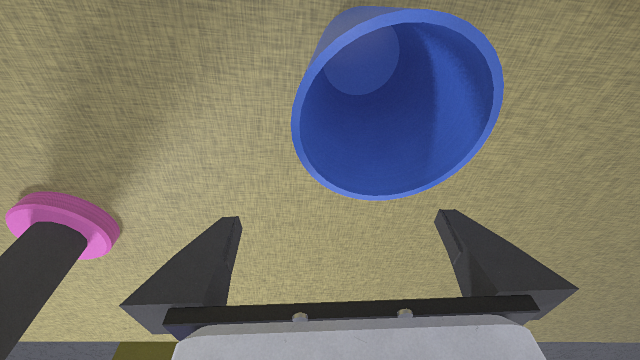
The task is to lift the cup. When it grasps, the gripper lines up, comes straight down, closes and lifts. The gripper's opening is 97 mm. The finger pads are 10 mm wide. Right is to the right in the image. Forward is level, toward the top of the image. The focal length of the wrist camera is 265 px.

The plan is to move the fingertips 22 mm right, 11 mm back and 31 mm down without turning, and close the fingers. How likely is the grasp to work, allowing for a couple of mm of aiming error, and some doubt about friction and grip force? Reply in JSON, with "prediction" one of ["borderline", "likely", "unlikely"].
{"prediction": "unlikely"}

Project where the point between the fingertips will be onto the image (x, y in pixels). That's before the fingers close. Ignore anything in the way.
[369, 191]
